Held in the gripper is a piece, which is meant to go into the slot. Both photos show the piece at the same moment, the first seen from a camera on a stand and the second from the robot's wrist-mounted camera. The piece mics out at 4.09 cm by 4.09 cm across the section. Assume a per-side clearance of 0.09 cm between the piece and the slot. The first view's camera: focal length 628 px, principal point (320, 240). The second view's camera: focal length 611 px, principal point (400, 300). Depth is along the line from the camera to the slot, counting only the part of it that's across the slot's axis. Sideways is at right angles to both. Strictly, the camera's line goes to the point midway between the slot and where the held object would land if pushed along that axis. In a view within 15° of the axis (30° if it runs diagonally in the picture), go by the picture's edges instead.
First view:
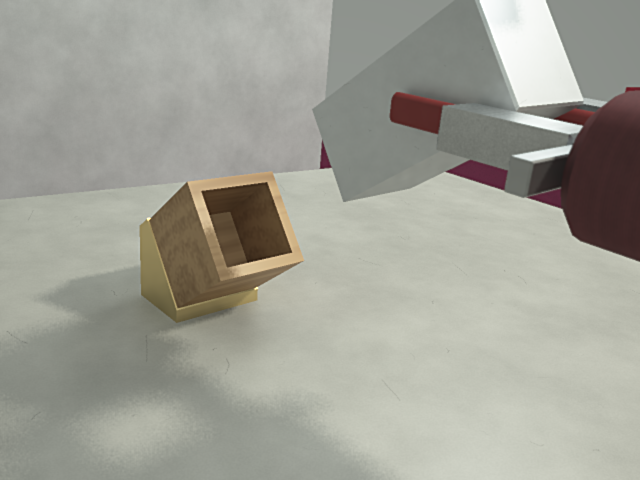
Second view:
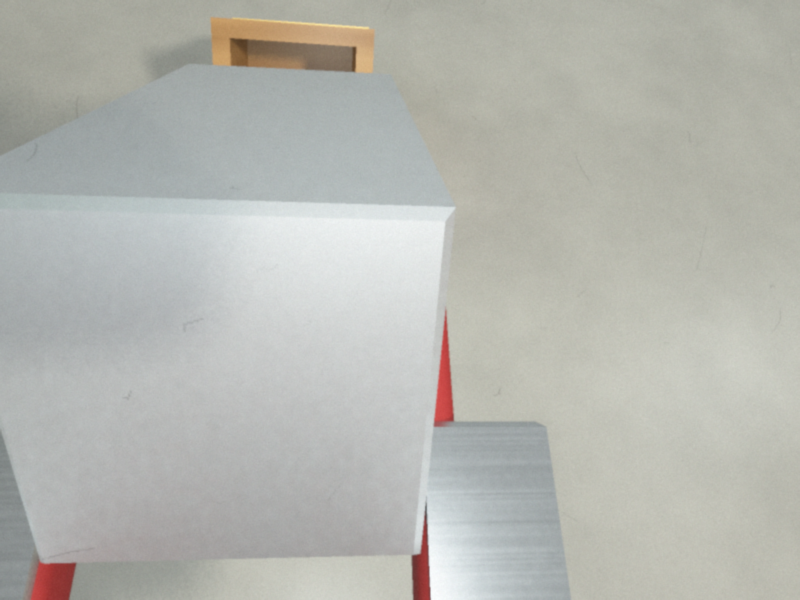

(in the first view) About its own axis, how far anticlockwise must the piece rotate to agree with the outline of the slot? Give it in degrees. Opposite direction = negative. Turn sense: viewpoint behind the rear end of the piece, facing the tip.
-0.8

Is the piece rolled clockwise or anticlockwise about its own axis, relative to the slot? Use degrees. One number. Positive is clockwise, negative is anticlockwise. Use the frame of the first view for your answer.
-0.8

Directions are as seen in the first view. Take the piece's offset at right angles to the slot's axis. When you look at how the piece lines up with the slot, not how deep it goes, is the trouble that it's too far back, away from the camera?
Yes

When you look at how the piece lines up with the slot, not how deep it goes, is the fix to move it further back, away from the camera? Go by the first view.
No

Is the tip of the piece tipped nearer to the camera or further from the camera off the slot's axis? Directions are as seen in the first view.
Further

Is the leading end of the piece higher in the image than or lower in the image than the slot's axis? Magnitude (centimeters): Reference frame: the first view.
0.42 cm lower

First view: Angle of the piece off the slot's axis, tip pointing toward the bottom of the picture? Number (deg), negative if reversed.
-3.0
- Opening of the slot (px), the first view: (248, 222)
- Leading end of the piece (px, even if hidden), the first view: (361, 151)
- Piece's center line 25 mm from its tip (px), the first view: (400, 127)
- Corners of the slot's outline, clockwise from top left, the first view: (201, 190), (267, 181), (292, 252), (226, 267)
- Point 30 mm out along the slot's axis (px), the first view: (276, 201)
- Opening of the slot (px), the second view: (293, 107)
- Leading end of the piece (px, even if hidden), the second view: (293, 166)
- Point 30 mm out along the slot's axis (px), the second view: (288, 118)
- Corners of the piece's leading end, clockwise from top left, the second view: (195, 68), (385, 78), (378, 250), (211, 246)
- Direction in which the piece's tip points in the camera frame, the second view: [-0.08, -0.46, 0.89]
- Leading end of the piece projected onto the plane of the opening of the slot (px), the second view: (309, 115)
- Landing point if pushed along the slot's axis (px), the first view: (257, 225)

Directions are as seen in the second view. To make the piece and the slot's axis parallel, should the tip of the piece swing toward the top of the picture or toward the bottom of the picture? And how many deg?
3.6 deg down
